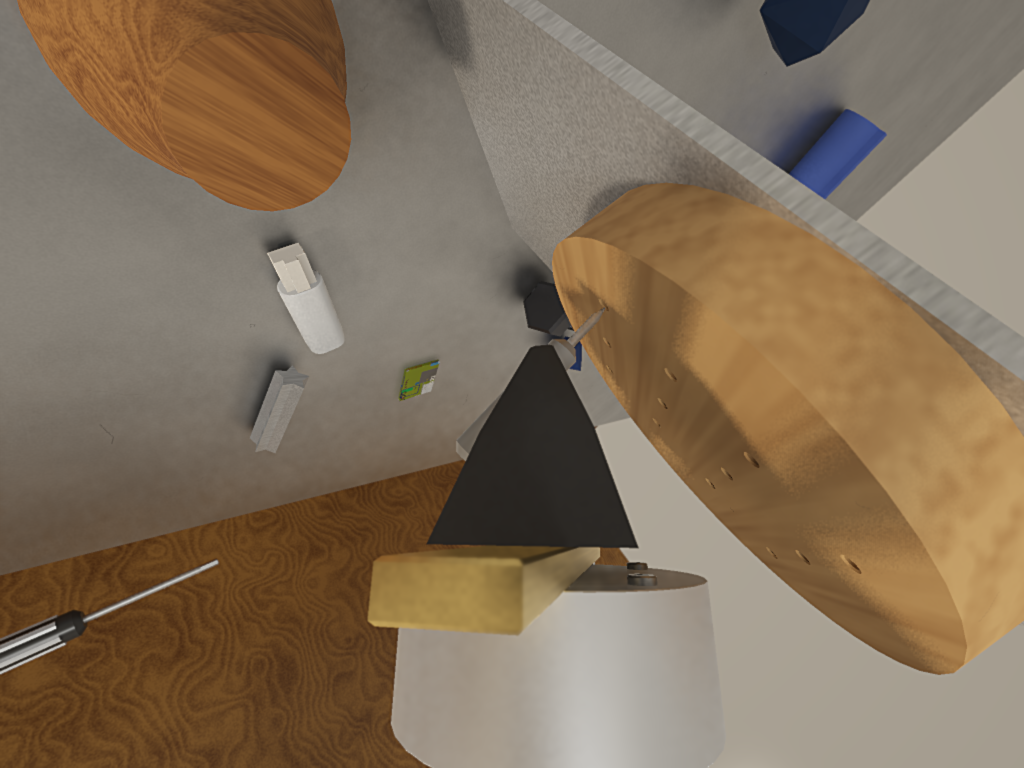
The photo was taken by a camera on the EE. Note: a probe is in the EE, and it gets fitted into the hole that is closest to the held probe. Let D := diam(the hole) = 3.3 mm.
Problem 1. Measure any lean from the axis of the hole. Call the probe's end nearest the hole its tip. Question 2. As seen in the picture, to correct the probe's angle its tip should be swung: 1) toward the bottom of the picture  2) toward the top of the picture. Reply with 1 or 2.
1
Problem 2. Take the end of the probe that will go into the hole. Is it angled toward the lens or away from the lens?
Away from the lens
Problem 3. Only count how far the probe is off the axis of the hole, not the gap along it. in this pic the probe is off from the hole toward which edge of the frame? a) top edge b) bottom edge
b
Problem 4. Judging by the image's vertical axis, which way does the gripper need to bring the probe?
Up
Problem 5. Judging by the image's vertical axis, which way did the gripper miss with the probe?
Down
